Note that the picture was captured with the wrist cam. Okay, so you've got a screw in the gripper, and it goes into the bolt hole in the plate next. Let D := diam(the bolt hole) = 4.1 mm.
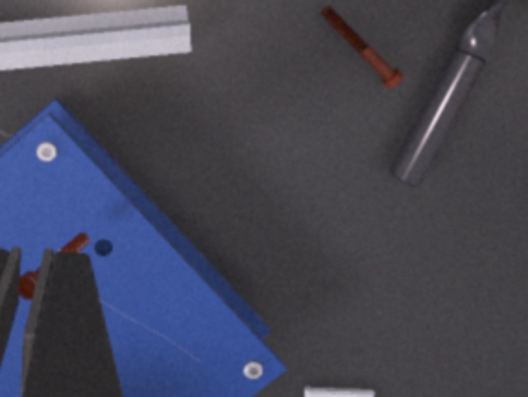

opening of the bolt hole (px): (103, 247)
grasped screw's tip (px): (83, 238)
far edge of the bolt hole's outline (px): (102, 256)
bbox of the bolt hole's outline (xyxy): [94, 239, 112, 256]
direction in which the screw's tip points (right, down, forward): [0.34, -0.15, 0.93]

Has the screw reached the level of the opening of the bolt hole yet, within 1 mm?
no
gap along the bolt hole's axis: 5.4 mm
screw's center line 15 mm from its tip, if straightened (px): (79, 271)
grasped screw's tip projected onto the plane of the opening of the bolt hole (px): (84, 228)

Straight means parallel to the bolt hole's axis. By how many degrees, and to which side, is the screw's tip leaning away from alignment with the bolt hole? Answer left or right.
21 degrees, right

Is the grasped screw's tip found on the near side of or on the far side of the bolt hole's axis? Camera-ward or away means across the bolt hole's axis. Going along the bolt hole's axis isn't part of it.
near side

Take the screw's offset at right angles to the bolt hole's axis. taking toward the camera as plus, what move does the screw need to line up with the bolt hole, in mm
-4.1 mm

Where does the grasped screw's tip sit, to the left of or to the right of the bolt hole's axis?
left

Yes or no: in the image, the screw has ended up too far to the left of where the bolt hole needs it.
Yes
